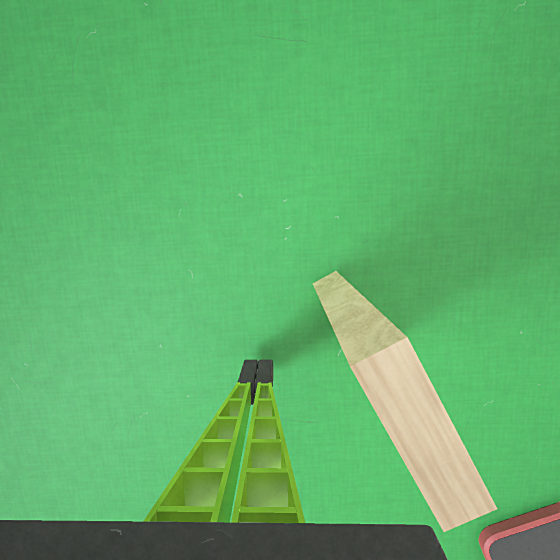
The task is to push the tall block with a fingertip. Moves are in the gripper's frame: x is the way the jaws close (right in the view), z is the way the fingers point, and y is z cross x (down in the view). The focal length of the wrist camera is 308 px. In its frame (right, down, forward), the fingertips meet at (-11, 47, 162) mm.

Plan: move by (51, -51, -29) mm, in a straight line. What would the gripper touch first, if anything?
The tall block

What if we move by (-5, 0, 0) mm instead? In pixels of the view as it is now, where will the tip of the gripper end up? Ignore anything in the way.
(250, 369)
